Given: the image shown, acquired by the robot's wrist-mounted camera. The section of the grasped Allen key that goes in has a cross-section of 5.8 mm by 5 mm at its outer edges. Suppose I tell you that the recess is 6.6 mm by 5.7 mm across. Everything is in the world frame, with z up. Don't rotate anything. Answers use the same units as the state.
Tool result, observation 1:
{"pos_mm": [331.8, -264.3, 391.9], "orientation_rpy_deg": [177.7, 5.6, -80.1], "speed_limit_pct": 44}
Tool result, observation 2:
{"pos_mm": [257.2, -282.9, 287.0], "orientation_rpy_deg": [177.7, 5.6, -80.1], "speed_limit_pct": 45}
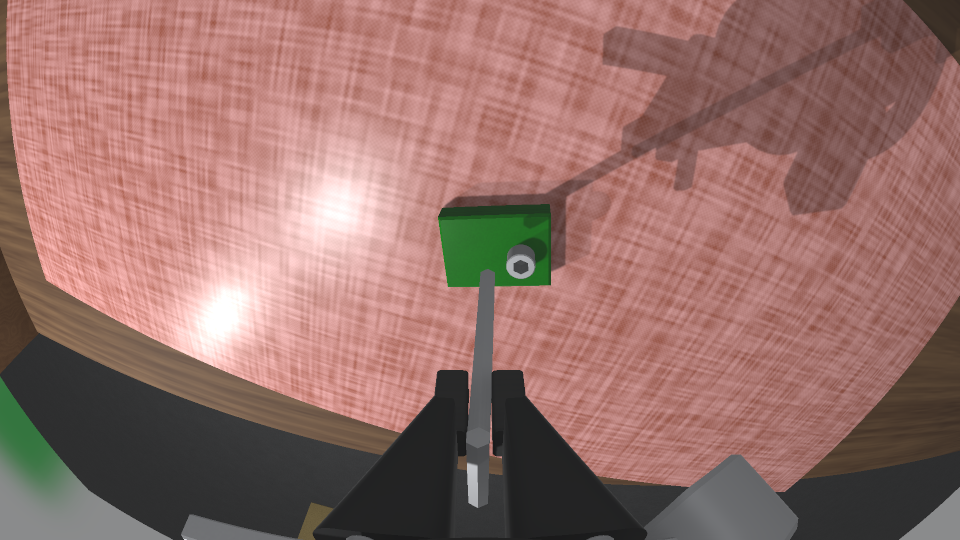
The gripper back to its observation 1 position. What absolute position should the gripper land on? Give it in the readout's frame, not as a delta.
[331.8, -264.3, 391.9]

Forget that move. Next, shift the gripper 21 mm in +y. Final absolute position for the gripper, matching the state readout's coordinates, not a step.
[257.2, -261.9, 287.0]

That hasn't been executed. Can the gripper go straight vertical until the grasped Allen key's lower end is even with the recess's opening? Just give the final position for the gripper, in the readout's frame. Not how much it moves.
[257.2, -282.9, 271.9]
